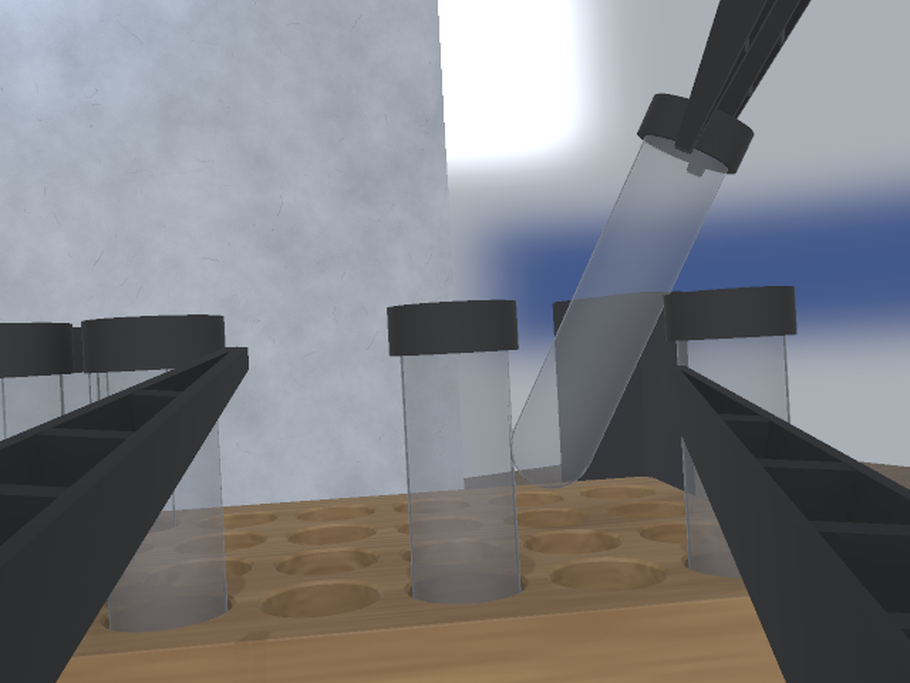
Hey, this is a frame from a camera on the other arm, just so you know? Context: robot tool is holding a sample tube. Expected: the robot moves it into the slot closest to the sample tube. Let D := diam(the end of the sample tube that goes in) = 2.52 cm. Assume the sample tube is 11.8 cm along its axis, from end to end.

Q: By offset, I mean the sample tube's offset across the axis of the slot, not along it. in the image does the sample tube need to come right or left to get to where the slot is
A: right

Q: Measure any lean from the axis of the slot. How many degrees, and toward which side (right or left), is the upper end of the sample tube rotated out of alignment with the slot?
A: 26.8° to the right

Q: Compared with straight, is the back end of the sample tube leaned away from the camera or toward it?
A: Toward the camera

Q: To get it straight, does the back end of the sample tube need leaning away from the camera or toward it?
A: Away from the camera

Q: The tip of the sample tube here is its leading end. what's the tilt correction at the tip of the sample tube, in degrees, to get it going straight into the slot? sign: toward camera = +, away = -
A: +7.3°

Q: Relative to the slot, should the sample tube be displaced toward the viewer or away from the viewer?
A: Away from the viewer

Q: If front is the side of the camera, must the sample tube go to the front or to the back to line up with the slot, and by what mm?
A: To the back, 10.3 mm.
